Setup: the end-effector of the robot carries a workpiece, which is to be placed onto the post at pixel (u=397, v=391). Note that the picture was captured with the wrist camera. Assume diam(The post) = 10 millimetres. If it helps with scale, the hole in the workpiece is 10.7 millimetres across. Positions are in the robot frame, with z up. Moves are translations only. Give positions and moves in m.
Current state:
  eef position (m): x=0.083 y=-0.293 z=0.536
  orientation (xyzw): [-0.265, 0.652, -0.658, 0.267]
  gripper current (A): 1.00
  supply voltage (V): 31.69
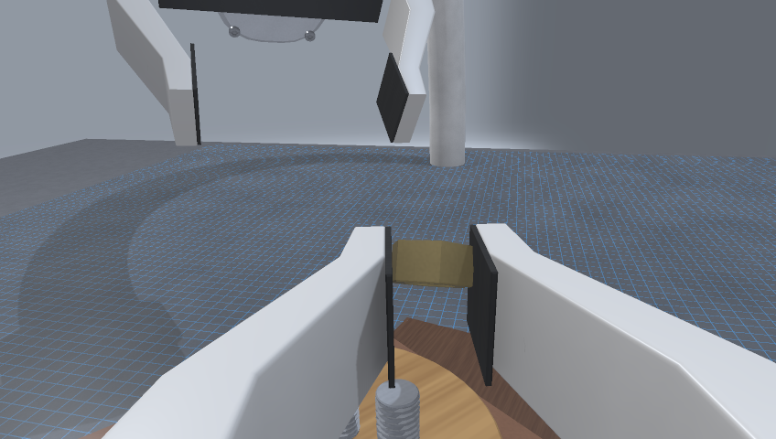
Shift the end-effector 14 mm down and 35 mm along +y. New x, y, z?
x=0.083 y=-0.258 z=0.522
